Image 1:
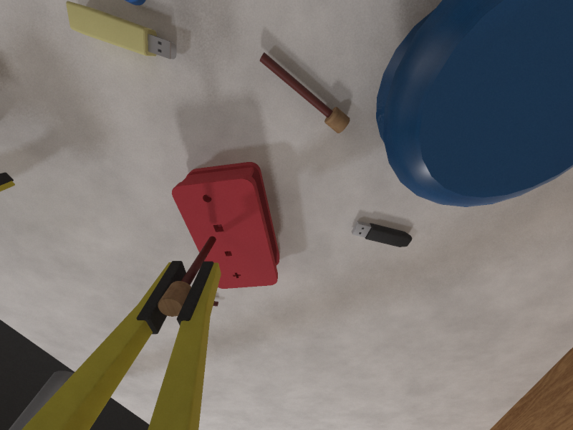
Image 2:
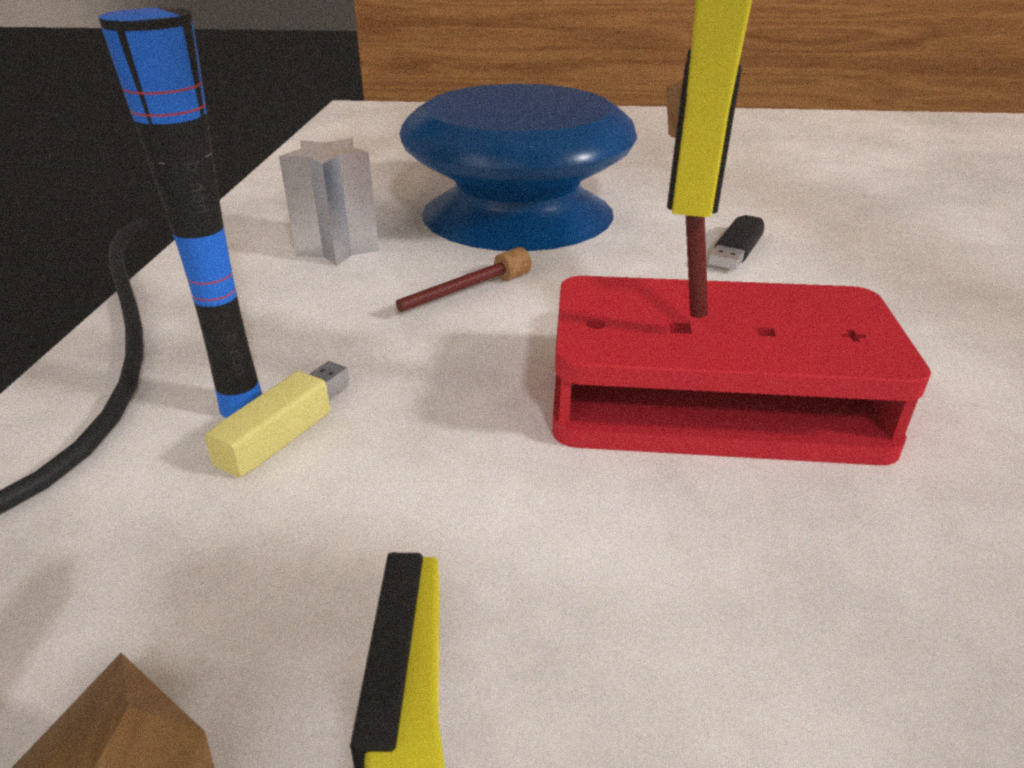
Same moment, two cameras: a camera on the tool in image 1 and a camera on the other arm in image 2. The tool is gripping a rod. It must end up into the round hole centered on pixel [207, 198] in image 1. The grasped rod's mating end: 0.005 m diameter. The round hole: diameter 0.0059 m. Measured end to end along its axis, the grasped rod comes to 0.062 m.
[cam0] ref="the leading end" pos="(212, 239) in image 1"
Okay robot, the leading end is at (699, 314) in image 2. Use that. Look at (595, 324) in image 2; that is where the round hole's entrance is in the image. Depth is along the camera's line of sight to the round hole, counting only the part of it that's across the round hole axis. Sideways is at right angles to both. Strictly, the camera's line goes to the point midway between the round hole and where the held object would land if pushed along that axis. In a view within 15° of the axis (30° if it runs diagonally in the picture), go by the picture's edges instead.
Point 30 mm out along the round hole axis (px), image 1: (188, 225)
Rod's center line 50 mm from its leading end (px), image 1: (182, 288)
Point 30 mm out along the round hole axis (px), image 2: (602, 229)
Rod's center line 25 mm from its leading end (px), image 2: (695, 230)
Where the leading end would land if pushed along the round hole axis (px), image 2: (695, 334)
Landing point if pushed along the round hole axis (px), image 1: (215, 233)

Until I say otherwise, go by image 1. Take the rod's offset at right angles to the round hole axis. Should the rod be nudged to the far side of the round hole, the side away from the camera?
No

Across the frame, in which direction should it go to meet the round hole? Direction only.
left

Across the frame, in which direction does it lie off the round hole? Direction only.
right

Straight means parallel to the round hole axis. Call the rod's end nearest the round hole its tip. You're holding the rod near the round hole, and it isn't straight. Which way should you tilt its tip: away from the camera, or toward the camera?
toward

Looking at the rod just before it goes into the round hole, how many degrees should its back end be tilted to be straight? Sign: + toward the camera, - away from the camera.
-10°

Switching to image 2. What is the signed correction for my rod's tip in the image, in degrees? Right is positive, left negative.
-10°

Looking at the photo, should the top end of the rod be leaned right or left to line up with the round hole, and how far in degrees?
Right, 10°

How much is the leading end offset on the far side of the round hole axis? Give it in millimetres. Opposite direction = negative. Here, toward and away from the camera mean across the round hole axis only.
0
